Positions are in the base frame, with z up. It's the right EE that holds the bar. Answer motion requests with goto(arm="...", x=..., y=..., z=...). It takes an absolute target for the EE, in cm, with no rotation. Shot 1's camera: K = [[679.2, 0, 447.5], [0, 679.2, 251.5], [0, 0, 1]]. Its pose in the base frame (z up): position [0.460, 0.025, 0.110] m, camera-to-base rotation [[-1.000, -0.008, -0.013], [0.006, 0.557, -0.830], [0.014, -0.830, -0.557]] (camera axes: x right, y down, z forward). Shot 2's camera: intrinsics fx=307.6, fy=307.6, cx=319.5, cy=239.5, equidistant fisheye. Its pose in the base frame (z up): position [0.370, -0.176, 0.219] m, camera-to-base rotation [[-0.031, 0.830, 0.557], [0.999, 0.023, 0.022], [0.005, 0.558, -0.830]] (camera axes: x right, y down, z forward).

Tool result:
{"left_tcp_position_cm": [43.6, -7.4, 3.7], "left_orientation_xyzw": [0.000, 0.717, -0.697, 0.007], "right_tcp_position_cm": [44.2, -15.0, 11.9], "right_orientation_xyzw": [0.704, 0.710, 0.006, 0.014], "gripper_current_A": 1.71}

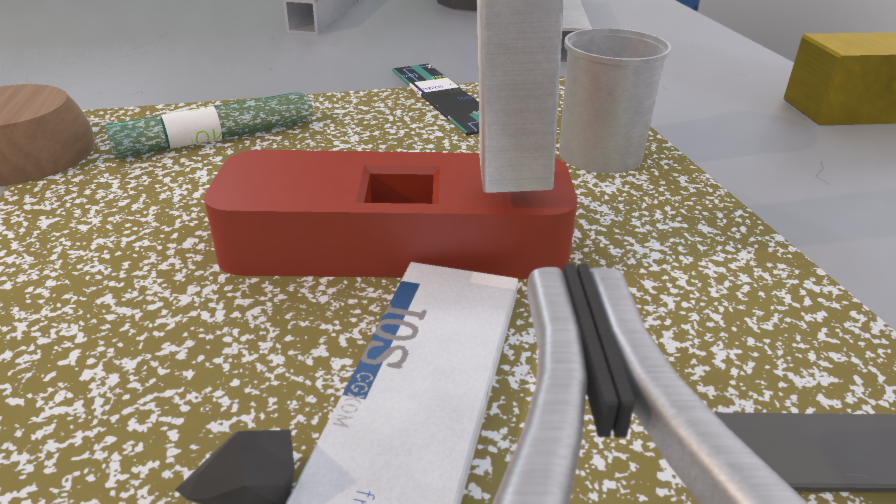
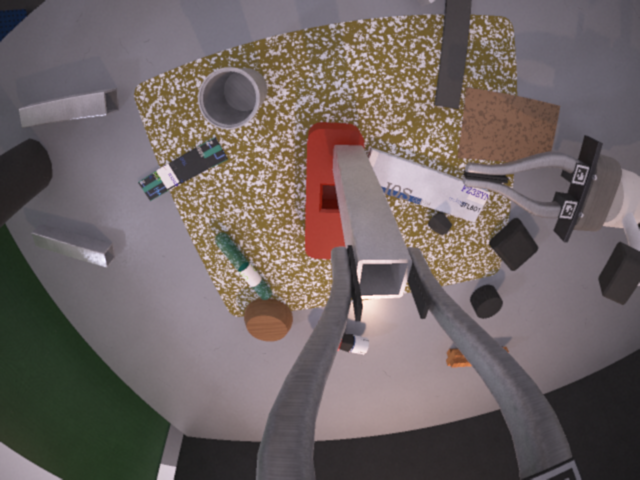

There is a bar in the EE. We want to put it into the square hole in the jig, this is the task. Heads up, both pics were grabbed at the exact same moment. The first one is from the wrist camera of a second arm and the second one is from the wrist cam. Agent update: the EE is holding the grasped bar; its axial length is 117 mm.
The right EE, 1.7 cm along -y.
goto(arm="right", x=44.2, y=-16.7, z=11.9)

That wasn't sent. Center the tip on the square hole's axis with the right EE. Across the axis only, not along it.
goto(arm="right", x=47.6, y=-15.6, z=11.9)
